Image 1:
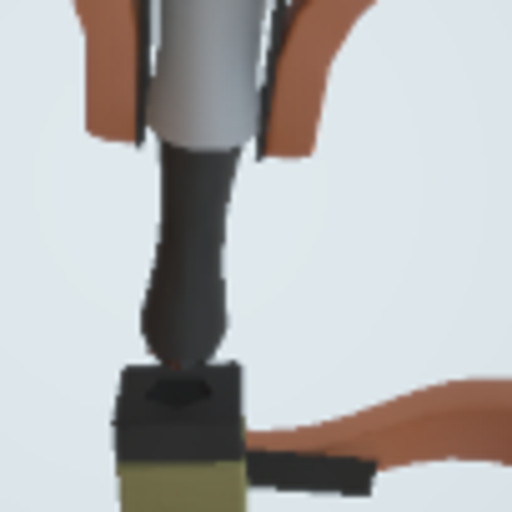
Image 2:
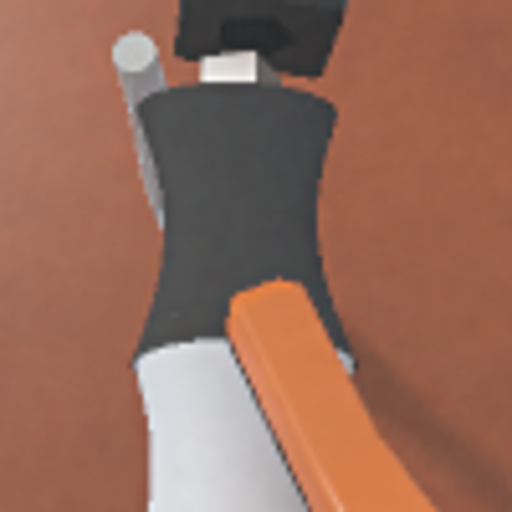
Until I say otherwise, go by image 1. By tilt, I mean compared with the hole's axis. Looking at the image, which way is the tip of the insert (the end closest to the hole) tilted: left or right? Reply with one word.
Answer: left

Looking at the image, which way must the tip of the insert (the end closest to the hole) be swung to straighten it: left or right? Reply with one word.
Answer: right

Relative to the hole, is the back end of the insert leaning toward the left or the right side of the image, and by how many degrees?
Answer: Toward the right side, 8 degrees

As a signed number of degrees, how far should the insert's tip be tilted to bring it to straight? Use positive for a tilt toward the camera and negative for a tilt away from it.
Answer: +7°

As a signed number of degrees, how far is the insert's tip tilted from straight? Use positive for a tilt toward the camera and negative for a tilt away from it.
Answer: -7°

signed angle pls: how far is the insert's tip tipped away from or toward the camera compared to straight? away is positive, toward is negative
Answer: +7°

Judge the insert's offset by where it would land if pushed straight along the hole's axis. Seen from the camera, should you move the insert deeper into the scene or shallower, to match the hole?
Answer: Shallower

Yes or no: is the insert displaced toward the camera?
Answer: No
